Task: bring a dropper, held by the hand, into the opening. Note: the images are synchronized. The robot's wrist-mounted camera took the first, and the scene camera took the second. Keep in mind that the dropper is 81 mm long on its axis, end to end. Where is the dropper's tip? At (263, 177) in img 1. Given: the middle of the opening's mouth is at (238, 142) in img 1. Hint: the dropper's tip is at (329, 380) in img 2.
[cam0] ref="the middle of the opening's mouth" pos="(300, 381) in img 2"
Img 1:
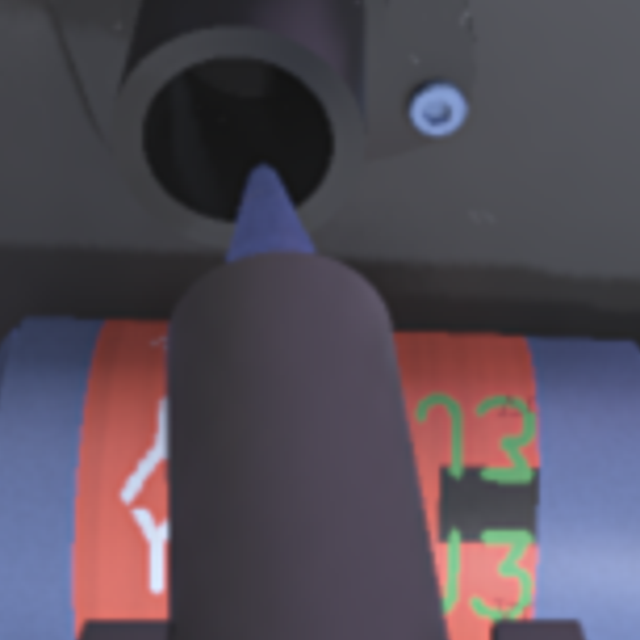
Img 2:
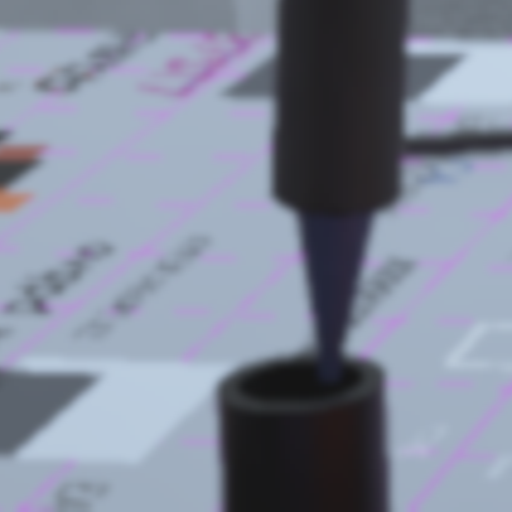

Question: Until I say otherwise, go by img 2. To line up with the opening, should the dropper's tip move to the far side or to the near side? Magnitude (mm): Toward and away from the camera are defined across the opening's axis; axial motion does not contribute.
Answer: Far side, 1.4 mm

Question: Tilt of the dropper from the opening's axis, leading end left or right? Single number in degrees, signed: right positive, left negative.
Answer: -5

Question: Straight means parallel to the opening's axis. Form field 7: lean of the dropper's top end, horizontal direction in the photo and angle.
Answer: Right, 5°

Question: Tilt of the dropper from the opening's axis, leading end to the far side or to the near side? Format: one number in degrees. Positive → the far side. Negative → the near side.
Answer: -4

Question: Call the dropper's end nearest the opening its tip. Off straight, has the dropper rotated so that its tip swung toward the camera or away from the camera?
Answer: Toward the camera
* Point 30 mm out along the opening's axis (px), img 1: (210, 358)
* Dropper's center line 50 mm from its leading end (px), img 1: (304, 600)
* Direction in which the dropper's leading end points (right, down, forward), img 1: [-0.11, -0.57, 0.81]
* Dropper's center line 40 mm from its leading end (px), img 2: (341, 69)
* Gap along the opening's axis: 0.3 mm
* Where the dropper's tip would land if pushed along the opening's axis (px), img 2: (329, 382)
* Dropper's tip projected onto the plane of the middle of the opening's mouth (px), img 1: (263, 175)
